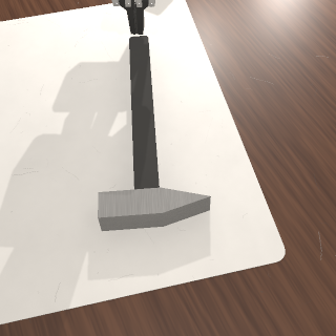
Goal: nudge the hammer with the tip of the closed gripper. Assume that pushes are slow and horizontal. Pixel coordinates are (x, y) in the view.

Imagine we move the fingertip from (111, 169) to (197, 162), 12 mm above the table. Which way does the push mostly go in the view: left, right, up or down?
right

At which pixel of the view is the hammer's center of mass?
(144, 194)

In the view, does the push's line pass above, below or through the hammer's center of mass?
Above it

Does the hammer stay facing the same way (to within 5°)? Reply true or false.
false
